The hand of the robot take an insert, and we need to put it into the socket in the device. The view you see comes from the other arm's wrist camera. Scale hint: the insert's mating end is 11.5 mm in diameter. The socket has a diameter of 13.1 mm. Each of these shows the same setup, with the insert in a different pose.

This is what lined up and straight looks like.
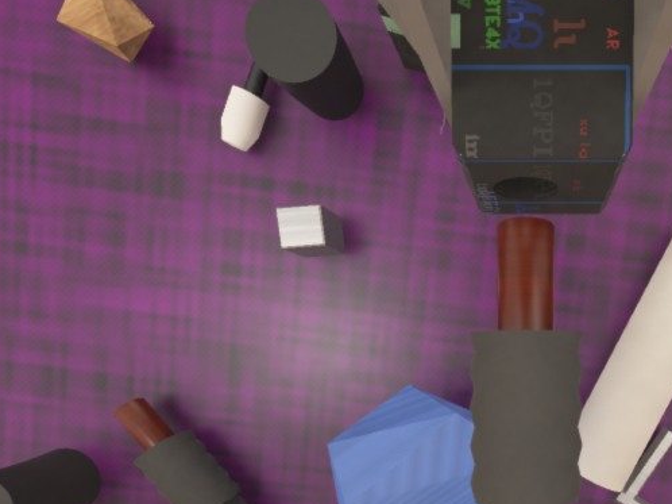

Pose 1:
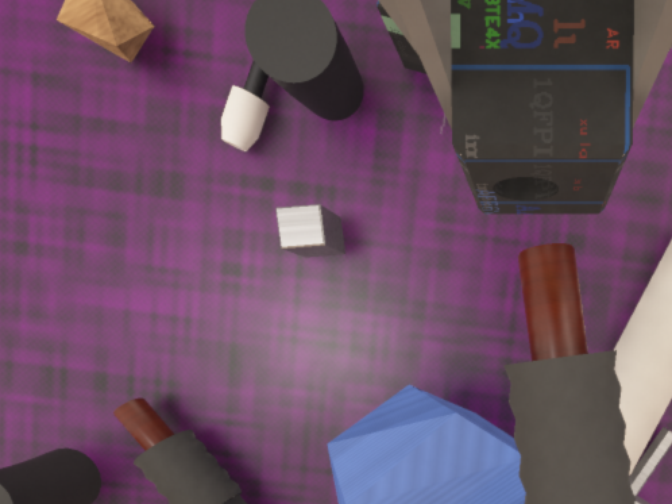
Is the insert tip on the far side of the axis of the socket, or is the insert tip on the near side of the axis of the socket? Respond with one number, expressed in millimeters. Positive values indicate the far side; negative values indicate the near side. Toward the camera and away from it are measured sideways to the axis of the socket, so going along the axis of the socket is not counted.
0
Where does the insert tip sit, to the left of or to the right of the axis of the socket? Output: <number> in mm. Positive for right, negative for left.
4
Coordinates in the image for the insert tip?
x=545, y=250

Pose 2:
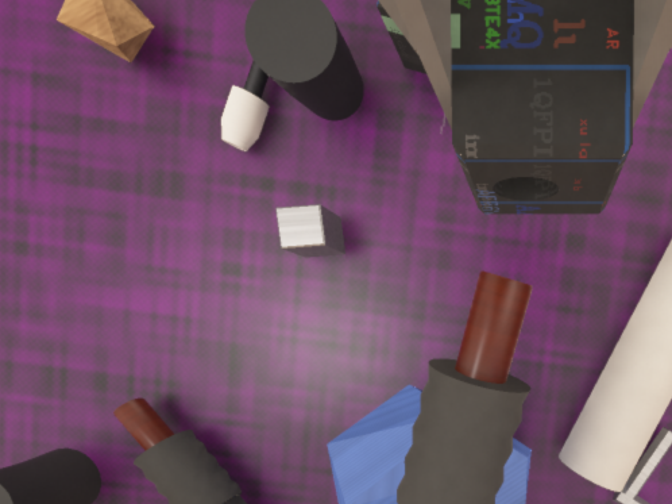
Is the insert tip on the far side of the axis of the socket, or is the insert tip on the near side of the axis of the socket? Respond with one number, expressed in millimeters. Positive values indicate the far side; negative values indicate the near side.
5
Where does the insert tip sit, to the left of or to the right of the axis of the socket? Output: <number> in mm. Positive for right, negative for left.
-4
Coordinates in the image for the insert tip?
x=507, y=278

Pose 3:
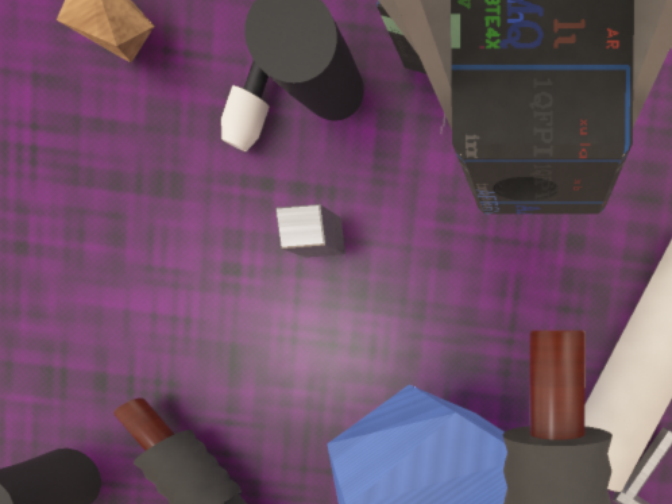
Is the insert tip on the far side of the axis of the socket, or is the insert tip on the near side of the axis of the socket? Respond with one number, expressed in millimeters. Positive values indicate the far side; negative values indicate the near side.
2
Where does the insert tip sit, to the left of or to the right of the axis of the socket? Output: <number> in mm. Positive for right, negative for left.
6
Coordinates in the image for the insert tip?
x=557, y=330

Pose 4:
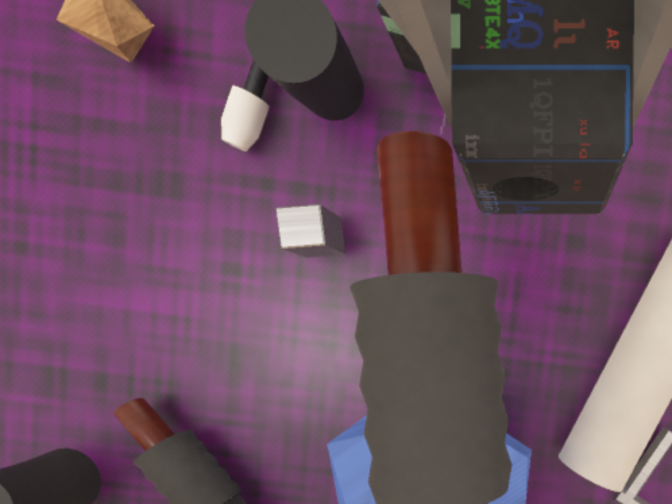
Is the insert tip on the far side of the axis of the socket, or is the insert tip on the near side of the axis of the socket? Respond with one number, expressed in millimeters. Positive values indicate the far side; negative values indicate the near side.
-18
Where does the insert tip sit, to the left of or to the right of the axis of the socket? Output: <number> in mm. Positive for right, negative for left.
-19
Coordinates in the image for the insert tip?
x=415, y=147
